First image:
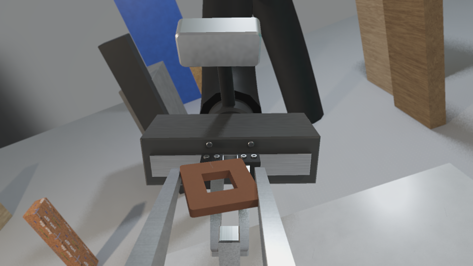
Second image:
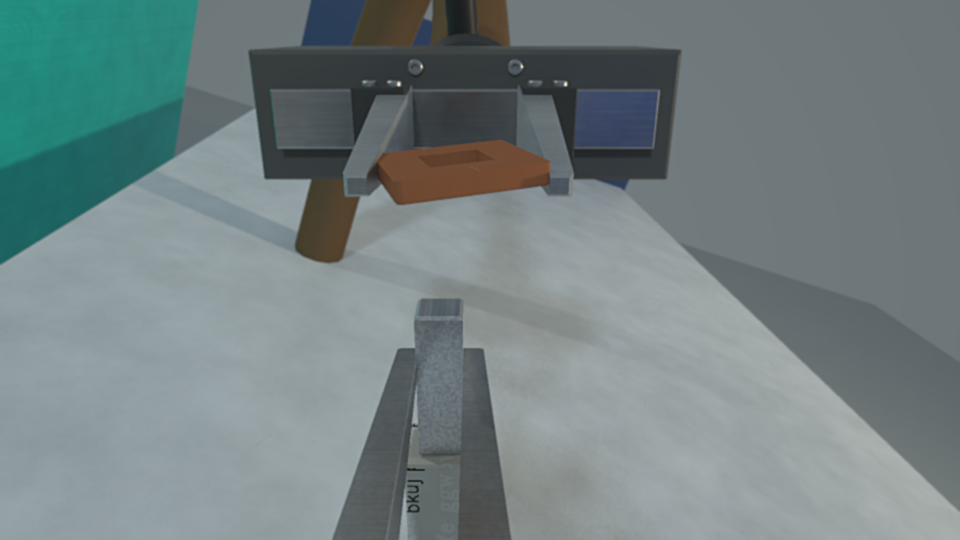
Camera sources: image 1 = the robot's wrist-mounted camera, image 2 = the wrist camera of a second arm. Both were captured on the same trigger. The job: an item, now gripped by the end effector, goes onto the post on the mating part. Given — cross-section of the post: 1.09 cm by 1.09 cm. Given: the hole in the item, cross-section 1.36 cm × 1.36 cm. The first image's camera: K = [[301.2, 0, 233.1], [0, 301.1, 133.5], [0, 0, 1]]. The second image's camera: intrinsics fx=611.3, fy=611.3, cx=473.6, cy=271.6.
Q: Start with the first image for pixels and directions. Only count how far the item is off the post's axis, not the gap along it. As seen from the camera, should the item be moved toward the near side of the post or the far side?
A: far
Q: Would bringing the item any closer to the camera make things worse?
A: Yes
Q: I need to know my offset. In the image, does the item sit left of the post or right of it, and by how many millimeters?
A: Left of it, 4 mm
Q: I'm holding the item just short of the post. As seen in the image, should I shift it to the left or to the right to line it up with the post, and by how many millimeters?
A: To the right, 4 mm
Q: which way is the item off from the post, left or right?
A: left
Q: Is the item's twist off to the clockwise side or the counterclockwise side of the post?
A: counterclockwise
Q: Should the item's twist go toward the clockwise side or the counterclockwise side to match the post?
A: clockwise
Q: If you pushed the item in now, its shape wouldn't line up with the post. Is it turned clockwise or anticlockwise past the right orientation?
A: It's turned anticlockwise past it.
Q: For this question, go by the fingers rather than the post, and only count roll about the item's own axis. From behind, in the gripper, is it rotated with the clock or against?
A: against
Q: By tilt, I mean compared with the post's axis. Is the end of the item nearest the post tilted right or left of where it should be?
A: left
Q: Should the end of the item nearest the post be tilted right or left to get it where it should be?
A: right
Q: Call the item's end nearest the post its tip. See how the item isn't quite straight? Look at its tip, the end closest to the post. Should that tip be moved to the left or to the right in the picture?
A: Right
